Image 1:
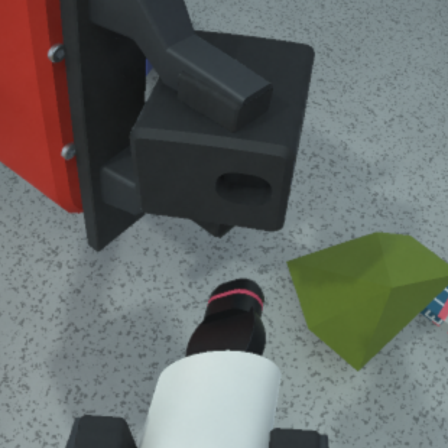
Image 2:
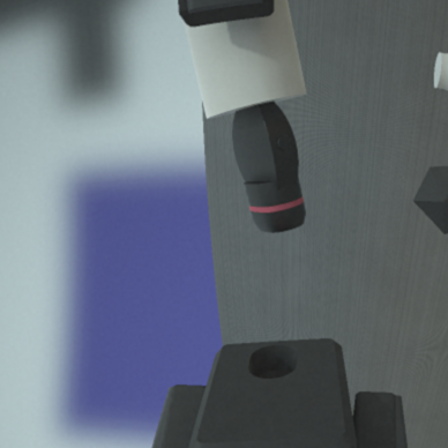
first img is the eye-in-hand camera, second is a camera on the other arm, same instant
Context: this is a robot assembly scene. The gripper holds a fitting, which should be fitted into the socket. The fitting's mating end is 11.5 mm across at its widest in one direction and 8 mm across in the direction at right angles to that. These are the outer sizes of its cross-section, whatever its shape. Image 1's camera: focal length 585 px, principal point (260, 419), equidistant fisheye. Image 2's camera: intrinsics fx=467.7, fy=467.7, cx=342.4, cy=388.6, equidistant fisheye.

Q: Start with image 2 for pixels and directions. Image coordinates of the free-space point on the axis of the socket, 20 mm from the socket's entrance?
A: (263, 265)
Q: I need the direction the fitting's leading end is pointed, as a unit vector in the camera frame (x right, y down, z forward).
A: [0.17, 0.81, 0.56]
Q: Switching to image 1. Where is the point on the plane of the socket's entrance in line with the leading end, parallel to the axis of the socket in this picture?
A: (258, 202)
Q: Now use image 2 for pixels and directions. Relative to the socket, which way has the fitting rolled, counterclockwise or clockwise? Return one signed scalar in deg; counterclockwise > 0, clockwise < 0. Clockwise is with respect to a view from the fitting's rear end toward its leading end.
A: 33.1
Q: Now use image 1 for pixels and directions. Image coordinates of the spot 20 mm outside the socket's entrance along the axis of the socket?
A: (226, 255)
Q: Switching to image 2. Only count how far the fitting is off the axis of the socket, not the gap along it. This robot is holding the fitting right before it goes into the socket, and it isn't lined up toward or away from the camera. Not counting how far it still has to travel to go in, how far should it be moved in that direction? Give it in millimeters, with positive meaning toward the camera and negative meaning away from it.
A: +3.4 mm
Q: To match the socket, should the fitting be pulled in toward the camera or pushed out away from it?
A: Pulled in
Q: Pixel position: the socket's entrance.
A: (272, 360)
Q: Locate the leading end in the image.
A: (281, 226)
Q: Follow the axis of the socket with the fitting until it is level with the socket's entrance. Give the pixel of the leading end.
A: (290, 350)
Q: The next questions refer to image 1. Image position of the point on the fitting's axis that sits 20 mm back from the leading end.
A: (219, 369)
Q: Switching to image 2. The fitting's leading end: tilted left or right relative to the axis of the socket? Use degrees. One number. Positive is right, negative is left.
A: 9.0
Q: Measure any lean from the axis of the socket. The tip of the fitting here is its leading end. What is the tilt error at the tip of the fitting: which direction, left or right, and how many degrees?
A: Right, 9.0°
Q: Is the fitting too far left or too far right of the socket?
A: right
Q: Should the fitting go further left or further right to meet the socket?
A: left
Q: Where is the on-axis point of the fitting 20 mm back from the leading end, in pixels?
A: (257, 120)
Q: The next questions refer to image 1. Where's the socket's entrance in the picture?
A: (243, 189)
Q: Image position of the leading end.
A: (238, 292)
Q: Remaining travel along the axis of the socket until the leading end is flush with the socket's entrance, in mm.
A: 26.3 mm
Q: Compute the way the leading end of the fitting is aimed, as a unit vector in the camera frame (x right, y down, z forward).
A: [0.14, -0.82, 0.55]
